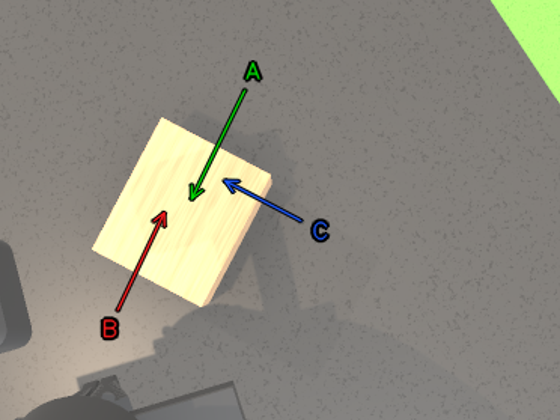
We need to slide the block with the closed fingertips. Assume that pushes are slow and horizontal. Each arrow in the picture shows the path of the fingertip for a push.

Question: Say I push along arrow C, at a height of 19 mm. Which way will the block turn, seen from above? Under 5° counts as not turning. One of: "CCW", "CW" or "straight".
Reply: CCW

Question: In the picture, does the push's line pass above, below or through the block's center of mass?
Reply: Above it

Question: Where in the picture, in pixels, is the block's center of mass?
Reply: (186, 215)

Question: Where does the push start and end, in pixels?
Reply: From (301, 220) to (225, 180)
